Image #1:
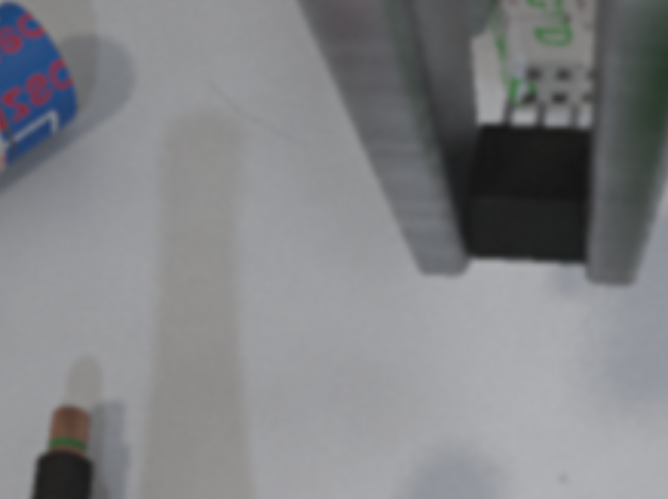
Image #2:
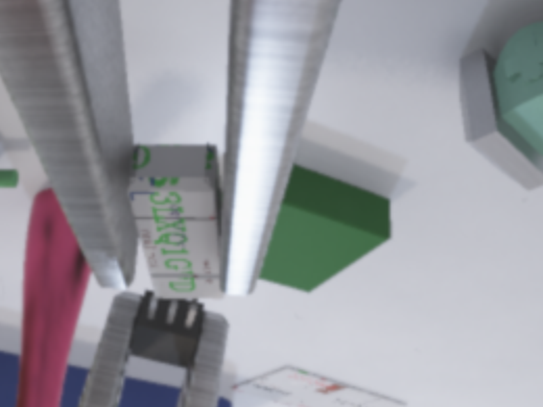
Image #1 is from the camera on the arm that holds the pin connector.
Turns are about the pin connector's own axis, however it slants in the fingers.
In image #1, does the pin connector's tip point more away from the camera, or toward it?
away

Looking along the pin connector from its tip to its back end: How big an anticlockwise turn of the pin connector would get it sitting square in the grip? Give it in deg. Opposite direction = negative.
0
